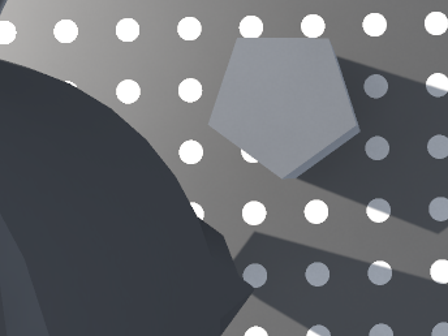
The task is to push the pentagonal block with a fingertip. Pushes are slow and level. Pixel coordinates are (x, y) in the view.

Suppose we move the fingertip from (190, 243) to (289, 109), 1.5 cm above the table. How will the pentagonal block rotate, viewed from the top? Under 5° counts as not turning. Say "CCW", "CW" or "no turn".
no turn
